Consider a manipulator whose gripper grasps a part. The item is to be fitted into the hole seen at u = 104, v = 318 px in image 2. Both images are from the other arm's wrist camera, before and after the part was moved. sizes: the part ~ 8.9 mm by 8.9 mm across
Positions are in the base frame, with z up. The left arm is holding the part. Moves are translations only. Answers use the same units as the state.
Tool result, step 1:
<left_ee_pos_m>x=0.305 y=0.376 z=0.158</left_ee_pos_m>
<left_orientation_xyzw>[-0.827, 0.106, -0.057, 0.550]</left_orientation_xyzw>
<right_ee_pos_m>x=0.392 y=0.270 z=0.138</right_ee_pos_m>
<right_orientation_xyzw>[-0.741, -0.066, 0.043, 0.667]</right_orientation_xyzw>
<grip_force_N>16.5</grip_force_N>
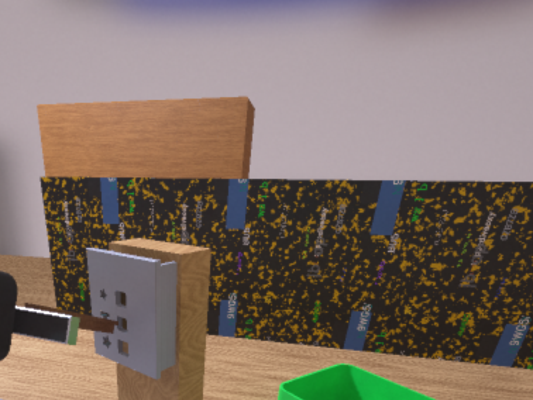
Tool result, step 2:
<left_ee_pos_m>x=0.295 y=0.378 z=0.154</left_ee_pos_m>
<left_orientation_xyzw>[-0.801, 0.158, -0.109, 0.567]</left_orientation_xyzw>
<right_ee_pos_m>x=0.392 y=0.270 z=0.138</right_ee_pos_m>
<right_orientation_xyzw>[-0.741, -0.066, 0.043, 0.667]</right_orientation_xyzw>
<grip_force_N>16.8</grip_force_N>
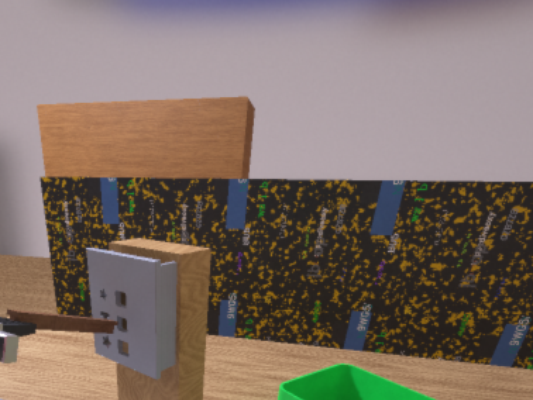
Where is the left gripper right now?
x=0.295 y=0.378 z=0.154
